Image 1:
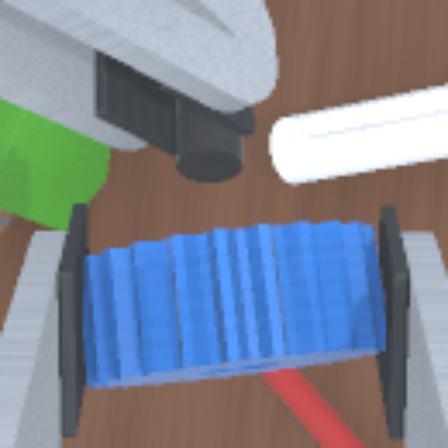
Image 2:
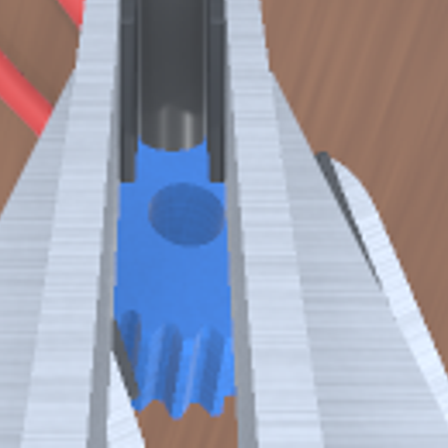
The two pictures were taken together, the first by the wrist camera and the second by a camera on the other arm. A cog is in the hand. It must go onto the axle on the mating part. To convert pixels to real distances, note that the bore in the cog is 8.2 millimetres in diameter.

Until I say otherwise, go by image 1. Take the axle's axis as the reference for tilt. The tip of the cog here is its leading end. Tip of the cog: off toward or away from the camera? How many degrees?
Toward, 20°
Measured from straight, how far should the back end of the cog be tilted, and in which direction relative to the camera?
20°, toward the camera
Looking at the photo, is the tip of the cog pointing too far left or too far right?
It's pointing too far left.
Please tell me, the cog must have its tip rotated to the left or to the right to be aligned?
To the right.
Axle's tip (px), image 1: (209, 166)
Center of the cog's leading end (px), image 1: (226, 247)
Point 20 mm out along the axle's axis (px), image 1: (206, 351)
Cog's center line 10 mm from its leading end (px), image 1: (238, 351)
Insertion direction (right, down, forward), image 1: [0.00, -0.76, 0.65]
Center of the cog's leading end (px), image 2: (186, 214)
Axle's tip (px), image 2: (172, 135)
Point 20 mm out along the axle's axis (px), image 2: (172, 317)
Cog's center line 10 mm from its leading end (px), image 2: (176, 279)
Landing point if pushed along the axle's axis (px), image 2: (187, 130)
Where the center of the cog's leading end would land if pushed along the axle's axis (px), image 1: (227, 166)
